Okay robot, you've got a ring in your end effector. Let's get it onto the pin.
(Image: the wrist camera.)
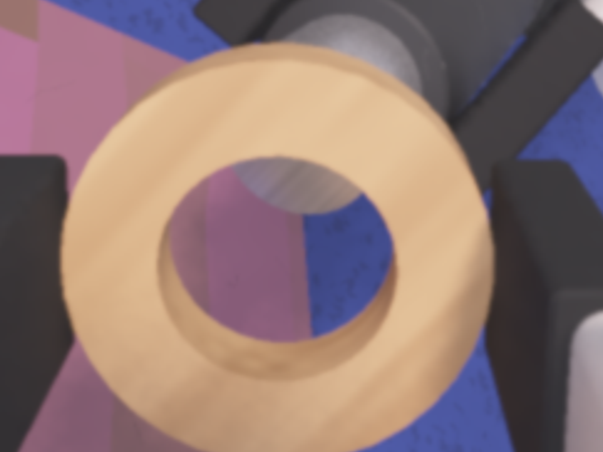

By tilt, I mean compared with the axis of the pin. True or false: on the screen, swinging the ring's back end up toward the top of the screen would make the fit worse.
True
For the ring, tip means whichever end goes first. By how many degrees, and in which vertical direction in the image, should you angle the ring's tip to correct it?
3.3° up
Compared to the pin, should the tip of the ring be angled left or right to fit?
Right.
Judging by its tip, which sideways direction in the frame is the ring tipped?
Left
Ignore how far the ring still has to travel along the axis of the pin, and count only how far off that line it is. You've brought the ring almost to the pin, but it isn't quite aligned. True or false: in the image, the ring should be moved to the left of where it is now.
True
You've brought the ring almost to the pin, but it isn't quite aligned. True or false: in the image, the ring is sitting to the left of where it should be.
False
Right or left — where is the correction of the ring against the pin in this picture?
Left
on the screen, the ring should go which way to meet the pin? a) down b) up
b
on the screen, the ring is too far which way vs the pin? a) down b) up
a
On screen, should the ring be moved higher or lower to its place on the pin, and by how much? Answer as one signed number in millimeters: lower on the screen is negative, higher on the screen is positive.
+6.1 mm
